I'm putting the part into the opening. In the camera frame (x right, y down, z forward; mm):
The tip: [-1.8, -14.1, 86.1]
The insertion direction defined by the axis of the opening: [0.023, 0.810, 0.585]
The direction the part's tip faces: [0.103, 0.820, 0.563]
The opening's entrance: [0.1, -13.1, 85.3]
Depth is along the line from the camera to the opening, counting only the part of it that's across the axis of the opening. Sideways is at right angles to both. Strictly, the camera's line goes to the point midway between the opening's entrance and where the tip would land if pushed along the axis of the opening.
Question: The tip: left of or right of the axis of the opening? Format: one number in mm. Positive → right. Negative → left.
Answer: -1.9

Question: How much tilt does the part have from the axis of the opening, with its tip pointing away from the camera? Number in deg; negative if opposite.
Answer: -1

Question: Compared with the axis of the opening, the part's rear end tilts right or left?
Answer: Left

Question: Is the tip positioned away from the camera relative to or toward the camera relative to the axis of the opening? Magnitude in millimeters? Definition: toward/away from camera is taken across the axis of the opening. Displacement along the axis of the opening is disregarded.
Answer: Away, 1.3 mm
